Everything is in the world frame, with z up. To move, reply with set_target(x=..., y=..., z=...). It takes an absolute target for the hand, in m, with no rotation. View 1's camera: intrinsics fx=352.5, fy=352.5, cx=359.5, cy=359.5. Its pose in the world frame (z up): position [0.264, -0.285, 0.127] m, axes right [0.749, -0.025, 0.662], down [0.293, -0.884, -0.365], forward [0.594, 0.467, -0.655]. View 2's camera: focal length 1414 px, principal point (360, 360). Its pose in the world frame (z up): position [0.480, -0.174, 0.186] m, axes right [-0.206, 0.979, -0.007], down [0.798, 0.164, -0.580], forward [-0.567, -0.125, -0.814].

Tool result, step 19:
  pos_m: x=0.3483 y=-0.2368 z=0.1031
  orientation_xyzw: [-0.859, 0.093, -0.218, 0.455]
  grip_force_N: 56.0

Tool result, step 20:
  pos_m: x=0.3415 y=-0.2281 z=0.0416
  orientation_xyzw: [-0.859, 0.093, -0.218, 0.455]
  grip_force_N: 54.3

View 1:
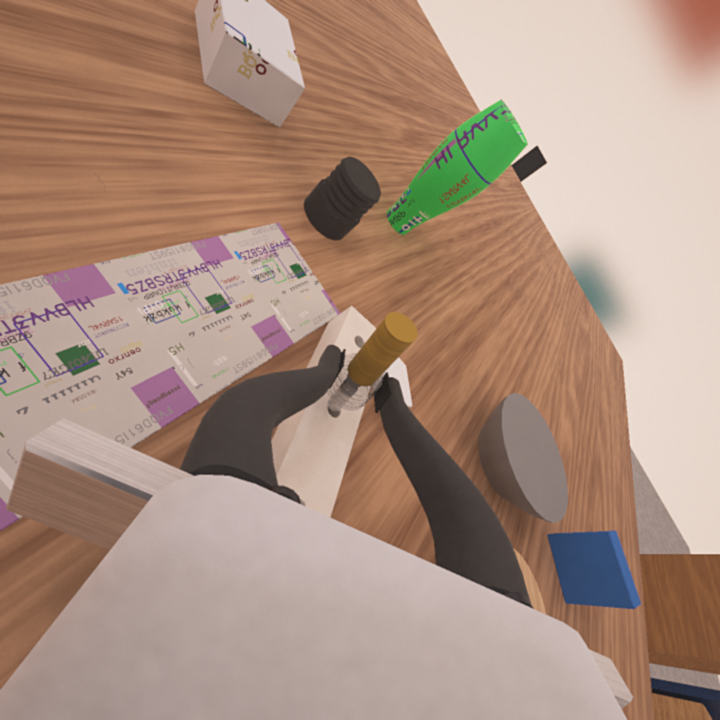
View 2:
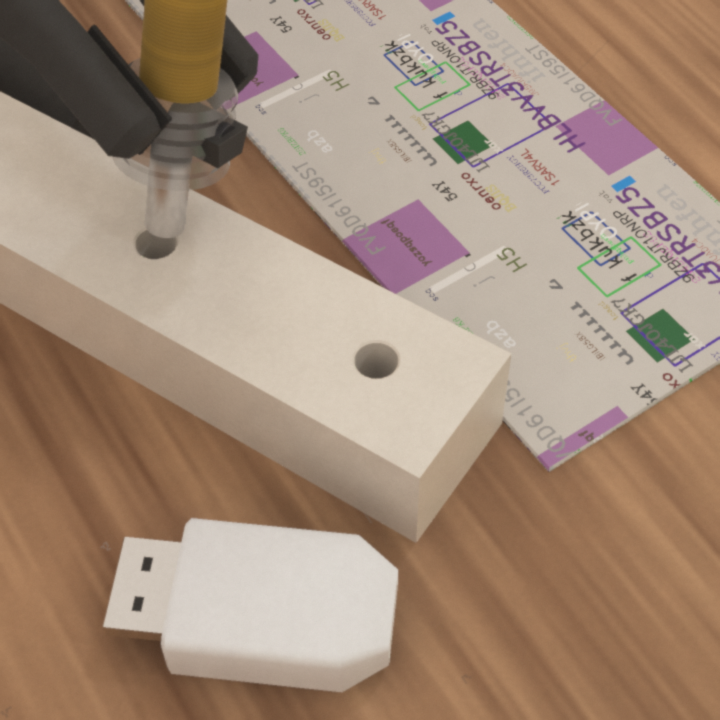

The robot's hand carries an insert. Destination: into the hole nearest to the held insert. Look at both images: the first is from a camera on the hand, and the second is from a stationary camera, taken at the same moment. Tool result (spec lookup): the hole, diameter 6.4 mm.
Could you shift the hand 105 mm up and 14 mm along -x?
set_target(x=0.3275, y=-0.2281, z=0.1466)

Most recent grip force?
54.3 N

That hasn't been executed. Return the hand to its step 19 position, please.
set_target(x=0.3483, y=-0.2368, z=0.1031)
